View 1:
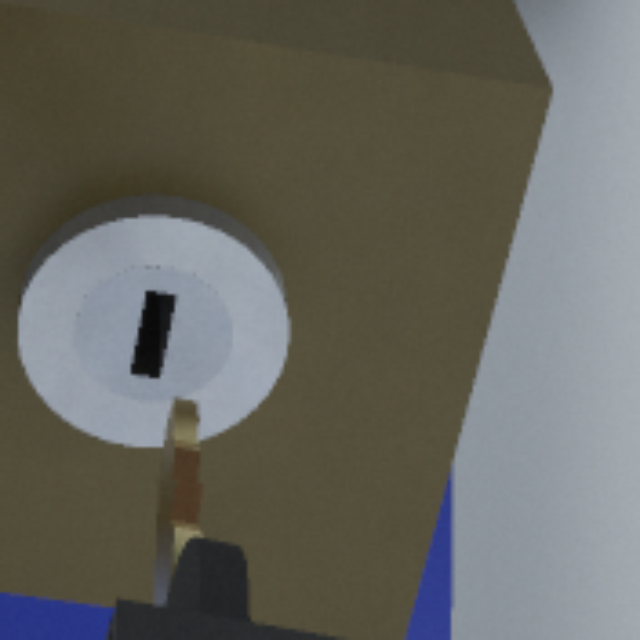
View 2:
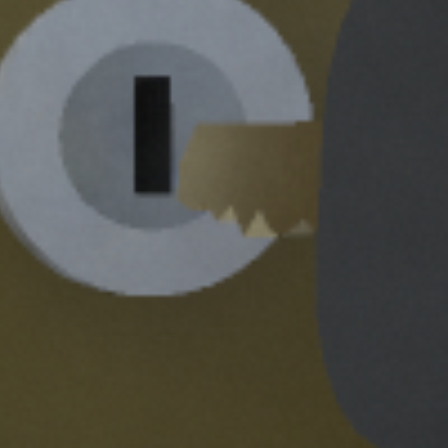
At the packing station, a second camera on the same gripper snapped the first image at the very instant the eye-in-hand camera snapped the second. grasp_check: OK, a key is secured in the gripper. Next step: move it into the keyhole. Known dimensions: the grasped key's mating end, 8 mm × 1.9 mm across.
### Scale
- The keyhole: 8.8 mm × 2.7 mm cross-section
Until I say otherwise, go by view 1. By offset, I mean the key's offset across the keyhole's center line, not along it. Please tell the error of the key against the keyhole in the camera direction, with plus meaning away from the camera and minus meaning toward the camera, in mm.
-3.2 mm
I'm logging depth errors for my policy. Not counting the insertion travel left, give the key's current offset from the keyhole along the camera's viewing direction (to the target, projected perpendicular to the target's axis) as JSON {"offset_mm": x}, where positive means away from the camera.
{"offset_mm": -3.2}
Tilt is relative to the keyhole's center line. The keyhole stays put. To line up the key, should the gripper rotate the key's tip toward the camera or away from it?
Rotate the tip 2.0° toward the camera.
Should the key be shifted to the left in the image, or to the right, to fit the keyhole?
It should be shifted to the left.
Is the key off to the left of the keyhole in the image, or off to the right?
It's off to the right.
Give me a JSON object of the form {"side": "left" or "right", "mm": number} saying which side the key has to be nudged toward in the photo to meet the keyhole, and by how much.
{"side": "left", "mm": 2.4}
